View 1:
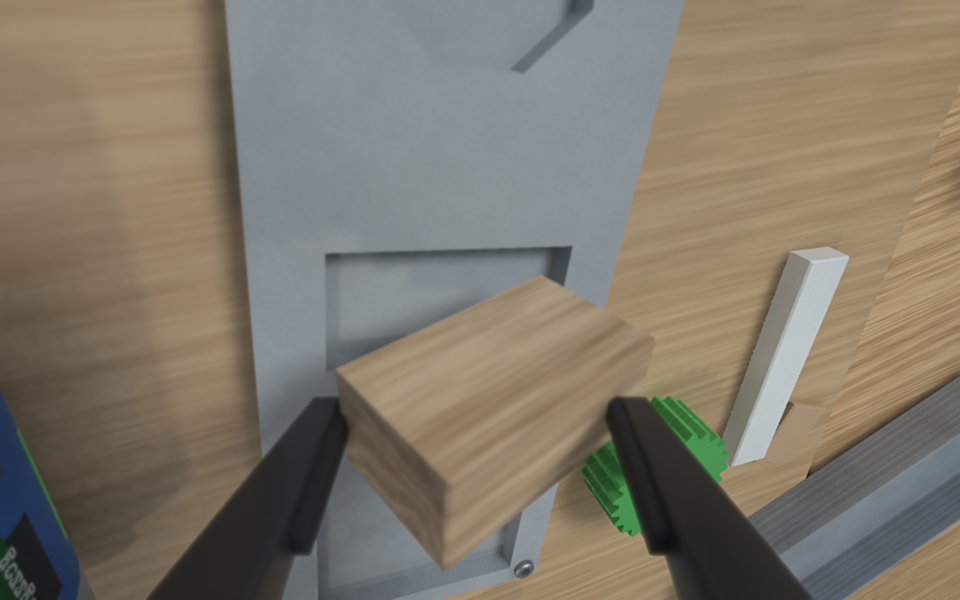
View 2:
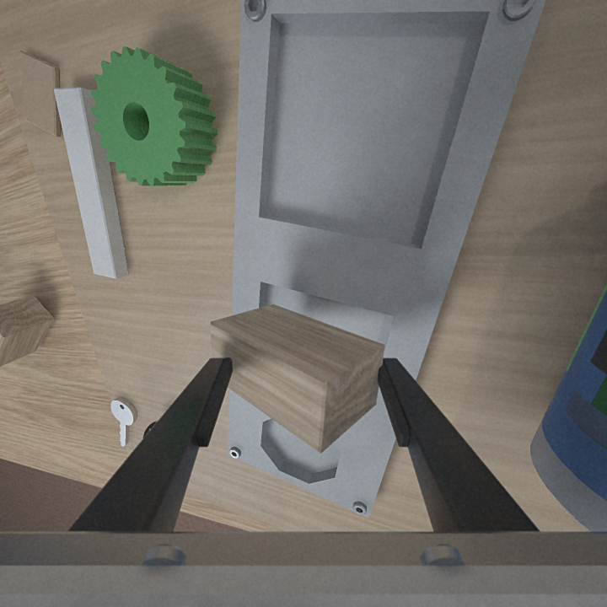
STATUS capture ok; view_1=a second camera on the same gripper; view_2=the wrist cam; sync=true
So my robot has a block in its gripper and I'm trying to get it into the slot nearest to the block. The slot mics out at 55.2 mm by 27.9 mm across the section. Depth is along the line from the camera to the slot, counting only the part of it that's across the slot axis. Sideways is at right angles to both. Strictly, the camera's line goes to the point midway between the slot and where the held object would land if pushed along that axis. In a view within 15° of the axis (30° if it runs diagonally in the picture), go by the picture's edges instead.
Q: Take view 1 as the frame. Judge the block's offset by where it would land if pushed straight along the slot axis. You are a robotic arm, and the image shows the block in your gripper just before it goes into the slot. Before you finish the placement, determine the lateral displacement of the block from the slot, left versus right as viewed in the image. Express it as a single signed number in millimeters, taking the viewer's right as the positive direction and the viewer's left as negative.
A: -6.1 mm

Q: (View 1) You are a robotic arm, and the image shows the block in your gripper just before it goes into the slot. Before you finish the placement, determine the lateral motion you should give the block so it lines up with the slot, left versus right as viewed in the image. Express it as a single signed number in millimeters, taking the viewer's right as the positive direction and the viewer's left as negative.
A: +6.1 mm

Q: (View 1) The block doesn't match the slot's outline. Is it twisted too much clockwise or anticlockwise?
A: anticlockwise

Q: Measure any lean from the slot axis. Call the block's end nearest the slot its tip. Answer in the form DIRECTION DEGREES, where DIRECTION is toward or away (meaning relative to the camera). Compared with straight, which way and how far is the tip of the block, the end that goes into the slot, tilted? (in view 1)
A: toward 13

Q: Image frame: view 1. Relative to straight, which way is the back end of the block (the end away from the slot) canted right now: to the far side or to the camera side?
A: Far side

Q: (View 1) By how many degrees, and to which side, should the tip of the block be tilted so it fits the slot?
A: 18° to the right

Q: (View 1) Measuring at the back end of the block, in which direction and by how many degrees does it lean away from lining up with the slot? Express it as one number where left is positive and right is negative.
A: -18°
